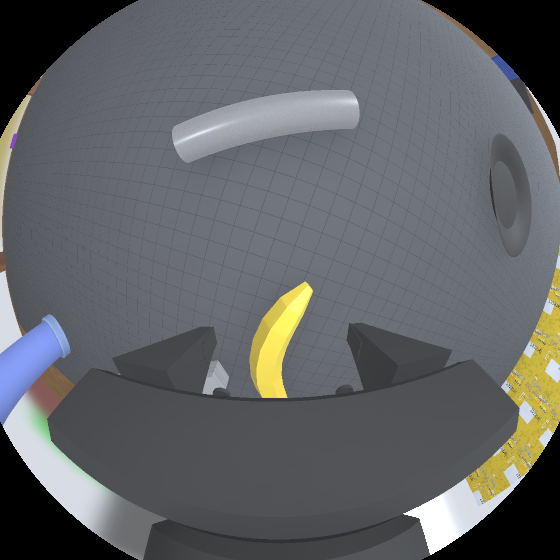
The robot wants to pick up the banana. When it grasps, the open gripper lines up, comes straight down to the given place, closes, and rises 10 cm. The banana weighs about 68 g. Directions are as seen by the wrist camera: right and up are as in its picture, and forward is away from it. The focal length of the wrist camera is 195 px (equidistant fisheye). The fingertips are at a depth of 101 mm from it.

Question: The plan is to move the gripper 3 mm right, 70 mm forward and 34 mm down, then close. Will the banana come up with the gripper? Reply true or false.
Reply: true

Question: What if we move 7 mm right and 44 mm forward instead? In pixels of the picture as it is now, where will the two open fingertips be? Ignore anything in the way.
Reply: (242, 319) and (337, 317)
